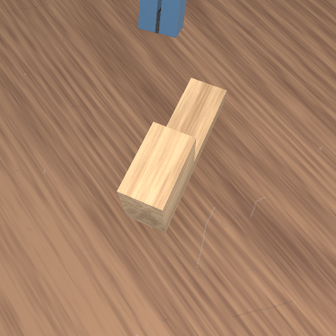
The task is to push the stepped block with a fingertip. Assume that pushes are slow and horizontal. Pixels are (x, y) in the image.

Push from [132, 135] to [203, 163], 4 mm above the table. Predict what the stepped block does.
It slides, and turns clockwise by about 50° (seen from above).

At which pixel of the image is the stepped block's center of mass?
[169, 162]

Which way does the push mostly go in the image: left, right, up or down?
right
